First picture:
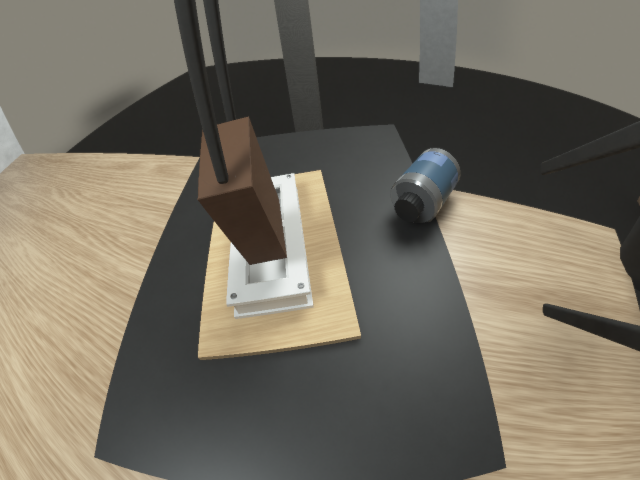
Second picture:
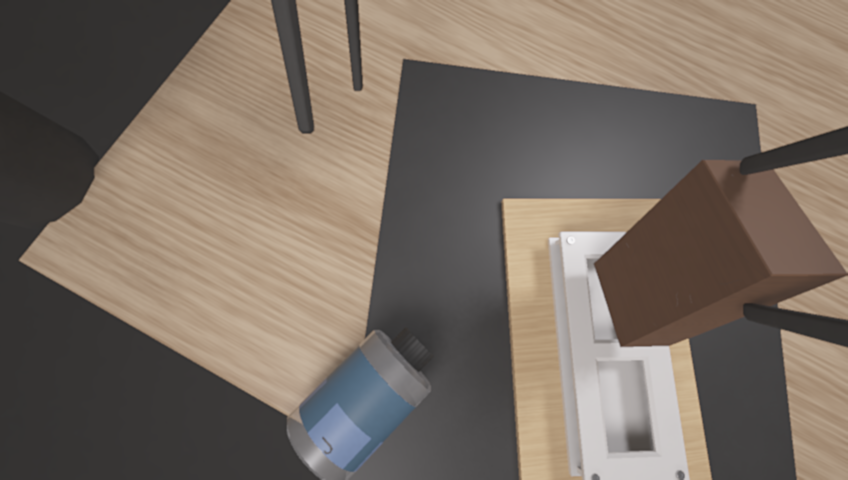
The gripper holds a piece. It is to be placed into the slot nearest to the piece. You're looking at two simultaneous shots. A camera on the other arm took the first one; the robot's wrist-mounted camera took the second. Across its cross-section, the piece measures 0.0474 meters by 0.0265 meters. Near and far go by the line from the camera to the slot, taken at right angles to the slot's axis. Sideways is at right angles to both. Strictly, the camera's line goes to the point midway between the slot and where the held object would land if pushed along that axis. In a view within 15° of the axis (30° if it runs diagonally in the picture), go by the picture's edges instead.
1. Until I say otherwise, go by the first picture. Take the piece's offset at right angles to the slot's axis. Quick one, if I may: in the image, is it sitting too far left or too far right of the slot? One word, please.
right
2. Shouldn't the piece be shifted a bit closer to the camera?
Yes
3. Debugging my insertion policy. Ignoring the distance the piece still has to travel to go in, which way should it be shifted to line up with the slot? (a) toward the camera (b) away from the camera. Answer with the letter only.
a
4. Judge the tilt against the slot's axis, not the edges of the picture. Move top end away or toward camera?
away
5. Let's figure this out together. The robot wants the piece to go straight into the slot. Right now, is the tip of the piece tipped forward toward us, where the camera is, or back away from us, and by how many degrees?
Back away from us, 18 degrees.
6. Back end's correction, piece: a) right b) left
a
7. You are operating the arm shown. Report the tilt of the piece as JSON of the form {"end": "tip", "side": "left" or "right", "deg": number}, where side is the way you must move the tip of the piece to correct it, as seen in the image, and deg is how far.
{"end": "tip", "side": "left", "deg": 6}
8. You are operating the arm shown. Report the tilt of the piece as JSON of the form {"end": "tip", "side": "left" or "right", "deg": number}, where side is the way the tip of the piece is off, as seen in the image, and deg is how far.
{"end": "tip", "side": "right", "deg": 6}
